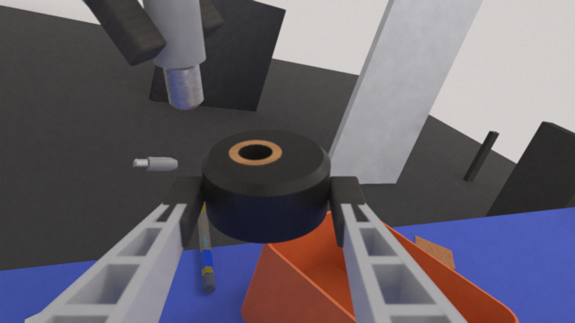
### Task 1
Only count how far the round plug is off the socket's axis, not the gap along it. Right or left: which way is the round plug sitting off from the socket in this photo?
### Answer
left

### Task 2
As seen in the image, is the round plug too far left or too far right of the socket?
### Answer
Too far left

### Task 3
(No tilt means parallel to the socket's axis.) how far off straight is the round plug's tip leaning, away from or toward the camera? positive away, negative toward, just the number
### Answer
+3.0°

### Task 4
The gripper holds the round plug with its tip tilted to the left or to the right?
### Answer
The tip is tilted to the right.

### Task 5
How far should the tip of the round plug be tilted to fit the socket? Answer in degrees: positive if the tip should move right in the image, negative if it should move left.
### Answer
-2.2°

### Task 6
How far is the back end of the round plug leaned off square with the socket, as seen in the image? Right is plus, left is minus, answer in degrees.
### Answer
-2.2°

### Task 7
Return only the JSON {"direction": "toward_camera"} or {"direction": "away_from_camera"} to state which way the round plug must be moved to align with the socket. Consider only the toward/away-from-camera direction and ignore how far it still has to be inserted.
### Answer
{"direction": "toward_camera"}
